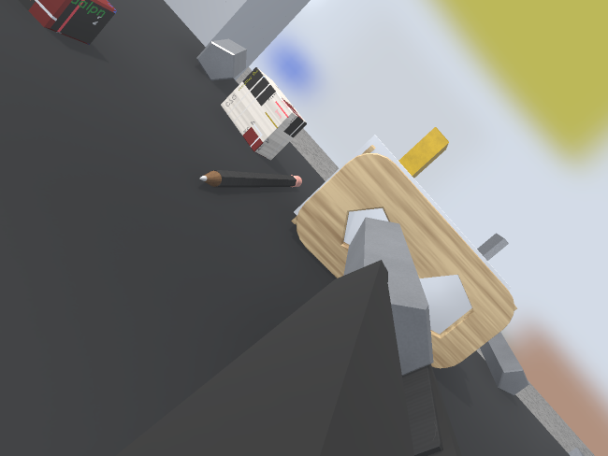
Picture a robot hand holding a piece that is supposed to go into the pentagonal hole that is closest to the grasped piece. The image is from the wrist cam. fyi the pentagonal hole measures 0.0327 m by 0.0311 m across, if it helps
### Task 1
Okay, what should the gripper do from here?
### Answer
Swing the piece's back end 3° to the left, pivoting on its leading end. Roll it 18° anticlockwise, as seen from its back end. Shift the piece 5.8 mm to the left and 3.3 mm toward the top of the picture. Then push it straight in.
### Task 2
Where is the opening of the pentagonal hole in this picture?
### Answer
(368, 232)
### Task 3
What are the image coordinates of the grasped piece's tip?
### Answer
(377, 242)
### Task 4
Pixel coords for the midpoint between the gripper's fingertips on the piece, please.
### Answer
(384, 320)
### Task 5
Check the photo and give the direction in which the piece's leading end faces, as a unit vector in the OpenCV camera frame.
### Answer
[-0.06, -0.26, 0.96]
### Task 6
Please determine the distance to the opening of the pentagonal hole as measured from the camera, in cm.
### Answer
22.2 cm
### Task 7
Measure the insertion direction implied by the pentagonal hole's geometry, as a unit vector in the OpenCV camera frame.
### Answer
[-0.01, -0.25, 0.97]
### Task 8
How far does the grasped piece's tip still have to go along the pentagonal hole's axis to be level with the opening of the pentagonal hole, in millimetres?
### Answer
Can't tell exactly from nearly end-on: about 4 to 27 mm. A side view would help.
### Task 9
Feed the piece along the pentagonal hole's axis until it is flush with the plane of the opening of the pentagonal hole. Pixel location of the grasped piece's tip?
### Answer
(378, 238)
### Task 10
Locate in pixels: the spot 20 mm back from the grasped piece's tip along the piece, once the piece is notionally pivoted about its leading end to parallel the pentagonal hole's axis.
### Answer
(377, 252)
